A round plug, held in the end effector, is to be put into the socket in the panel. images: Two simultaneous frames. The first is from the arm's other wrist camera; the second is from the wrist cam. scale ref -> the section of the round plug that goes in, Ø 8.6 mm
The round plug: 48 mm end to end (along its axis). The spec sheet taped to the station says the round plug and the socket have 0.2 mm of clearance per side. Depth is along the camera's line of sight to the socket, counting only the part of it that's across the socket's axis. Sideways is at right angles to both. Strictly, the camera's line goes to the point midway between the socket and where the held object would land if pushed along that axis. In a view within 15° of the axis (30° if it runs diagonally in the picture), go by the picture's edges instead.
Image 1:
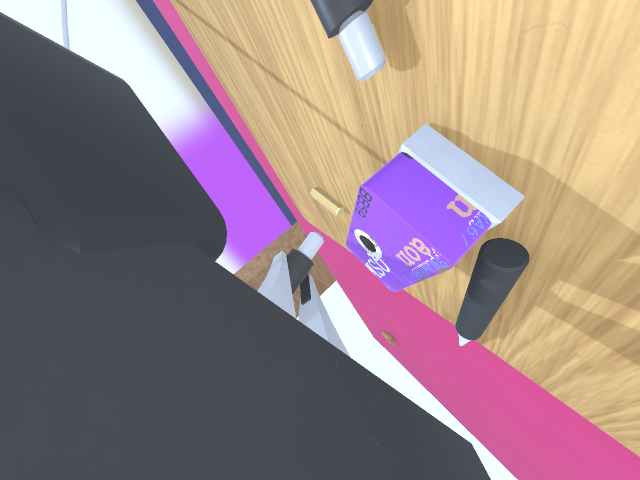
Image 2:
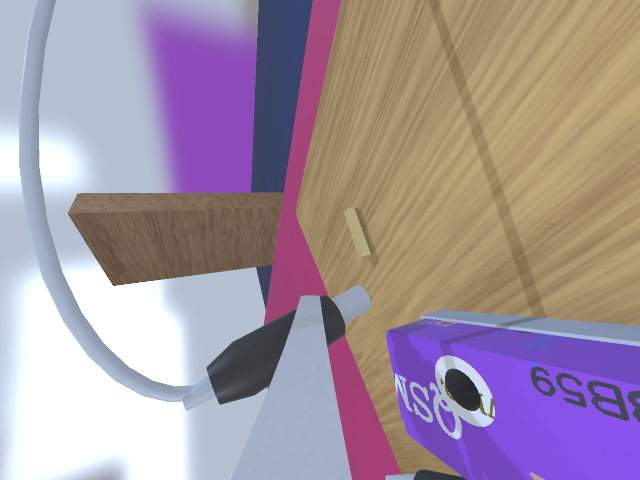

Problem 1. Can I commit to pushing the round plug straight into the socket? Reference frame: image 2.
No. Swing the round plug's back end 14 degrees toward the top of the picture, pivoting on its tip. Move the round plug 29.9 mm toward the bottom of the picture and 14.5 mm nearer to the camera. Then guide it straight in.
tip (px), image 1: (318, 235)
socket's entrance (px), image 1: (367, 243)
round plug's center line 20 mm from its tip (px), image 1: (295, 266)
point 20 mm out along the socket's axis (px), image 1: (331, 277)
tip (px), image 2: (364, 295)
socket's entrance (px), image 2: (461, 389)
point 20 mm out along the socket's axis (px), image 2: (397, 423)
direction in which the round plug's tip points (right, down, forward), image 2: [0.81, -0.31, 0.50]
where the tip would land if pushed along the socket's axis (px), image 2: (381, 292)
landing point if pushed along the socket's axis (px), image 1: (328, 226)
